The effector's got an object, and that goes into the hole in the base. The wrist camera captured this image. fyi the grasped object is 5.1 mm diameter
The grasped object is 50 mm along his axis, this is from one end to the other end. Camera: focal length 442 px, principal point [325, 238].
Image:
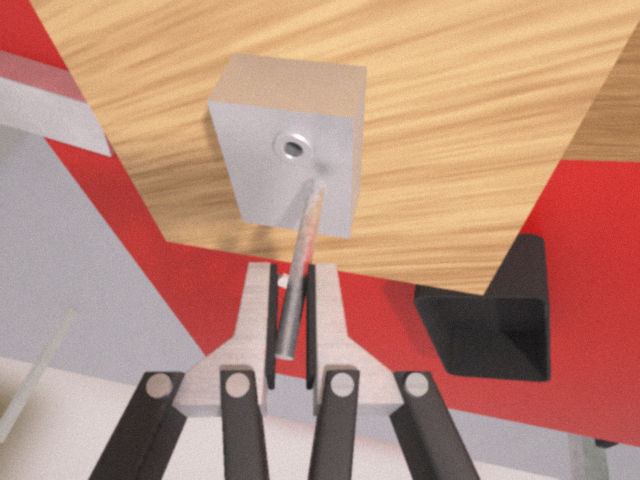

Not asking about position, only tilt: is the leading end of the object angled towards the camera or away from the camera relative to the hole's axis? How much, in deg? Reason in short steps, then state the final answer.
If it were straight, the object would be seen about 49° from end-on
It's seen about 57° from end-on
Its tail end leans 57 - 49 = 8° away from the camera, so its leading end points towards the camera
So: 8° towards

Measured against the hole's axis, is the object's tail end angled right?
yes

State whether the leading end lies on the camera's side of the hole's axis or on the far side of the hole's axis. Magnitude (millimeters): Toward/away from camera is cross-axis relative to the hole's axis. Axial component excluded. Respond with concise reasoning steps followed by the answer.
Leading end at [318, 179], hole at [292, 150]
Gap along the axis ≈ 0.2 mm
Pushed straight in, it lands at [318, 178]
Its miss has a component of 18.1 px away from the camera
Scale that way ≈ 2.49 px/mm
Offset = 18.1 / 2.49 = 7.3 mm
So: 7.3 mm to the far side

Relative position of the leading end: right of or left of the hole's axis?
right
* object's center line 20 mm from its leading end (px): [305, 242]
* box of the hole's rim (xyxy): [282, 142, 302, 158]
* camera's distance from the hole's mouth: 11.9 cm
